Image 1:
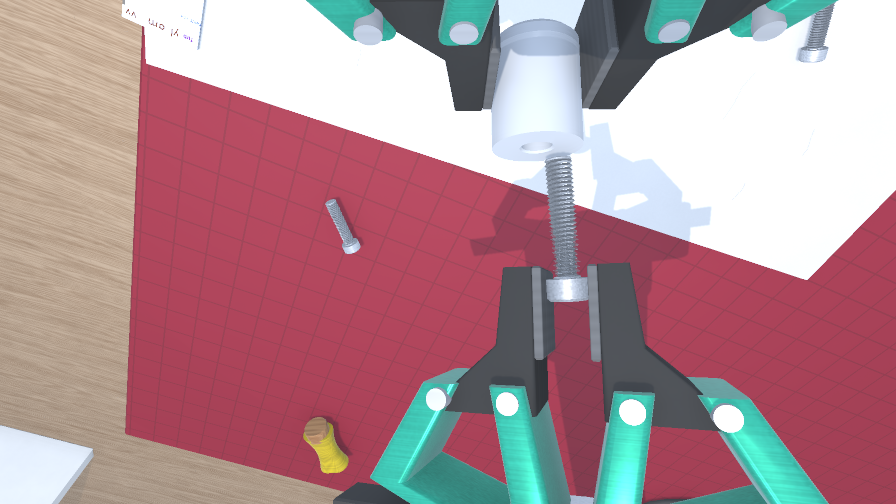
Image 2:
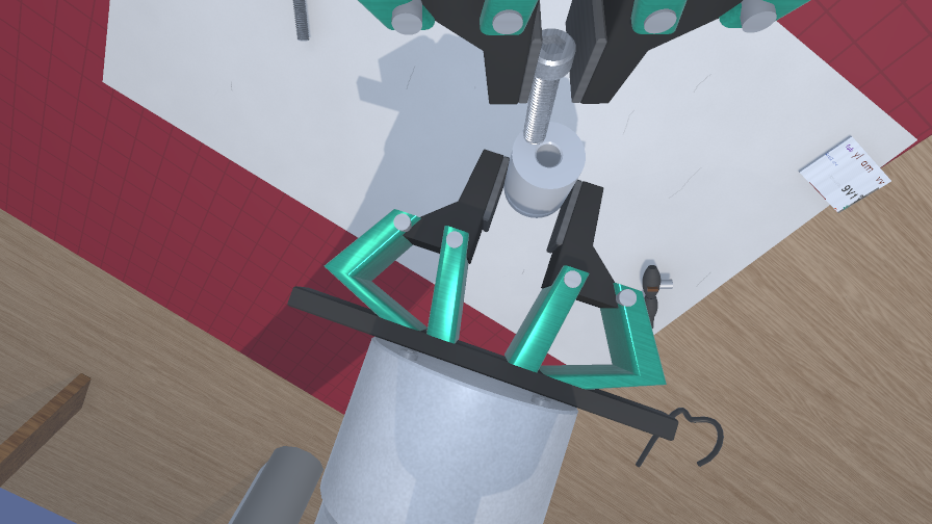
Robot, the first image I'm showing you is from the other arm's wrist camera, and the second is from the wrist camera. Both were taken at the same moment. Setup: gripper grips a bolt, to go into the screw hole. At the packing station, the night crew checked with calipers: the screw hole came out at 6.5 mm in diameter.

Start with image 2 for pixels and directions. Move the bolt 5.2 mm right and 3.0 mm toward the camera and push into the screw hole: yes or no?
No. Tilt the bolt's back end 4 degrees right and 4 degrees toward the camera, pivoting on its tip. Then make that move, and slide it straight in.
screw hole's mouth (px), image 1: (537, 147)
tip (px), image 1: (557, 159)
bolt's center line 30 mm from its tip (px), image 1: (568, 295)
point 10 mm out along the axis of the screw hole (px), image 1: (538, 193)
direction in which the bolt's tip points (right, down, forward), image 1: [-0.07, -1.00, 0.04]
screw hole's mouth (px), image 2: (548, 154)
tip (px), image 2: (534, 135)
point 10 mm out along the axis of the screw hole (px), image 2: (556, 135)
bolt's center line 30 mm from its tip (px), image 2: (552, 48)
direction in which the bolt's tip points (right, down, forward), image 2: [0.02, 0.32, 0.95]
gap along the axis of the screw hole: 1.5 mm
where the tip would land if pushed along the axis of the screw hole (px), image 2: (533, 138)
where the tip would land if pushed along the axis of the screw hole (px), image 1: (557, 152)

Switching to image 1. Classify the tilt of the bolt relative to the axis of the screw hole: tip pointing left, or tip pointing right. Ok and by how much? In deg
left, 2 degrees
